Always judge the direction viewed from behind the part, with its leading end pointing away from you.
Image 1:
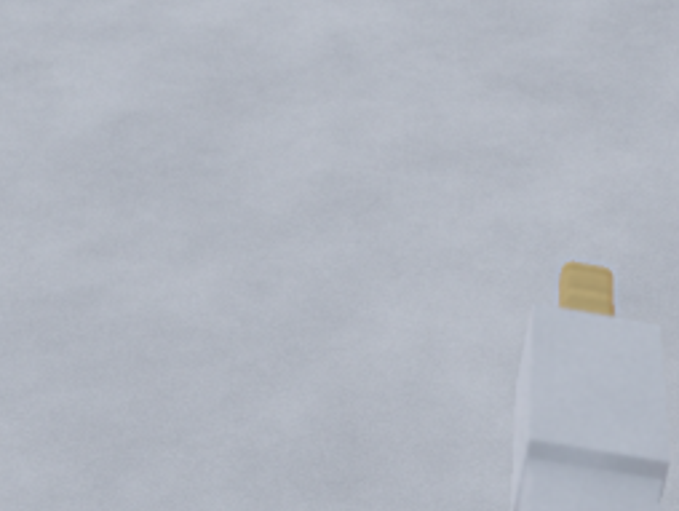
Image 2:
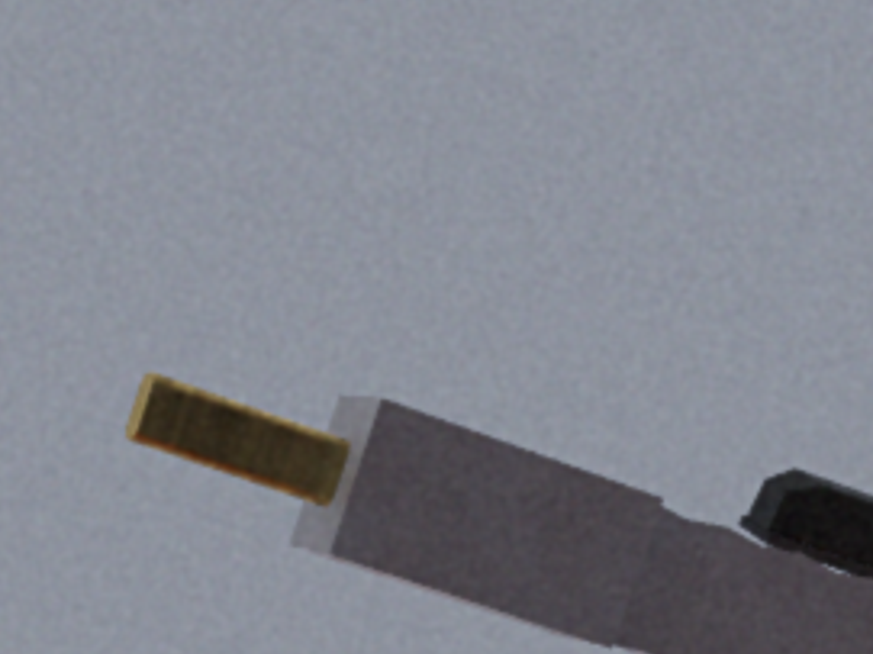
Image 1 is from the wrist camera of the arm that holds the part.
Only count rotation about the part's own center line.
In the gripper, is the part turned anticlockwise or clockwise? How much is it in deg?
Clockwise, 13°
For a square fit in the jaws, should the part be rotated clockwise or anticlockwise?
Anticlockwise
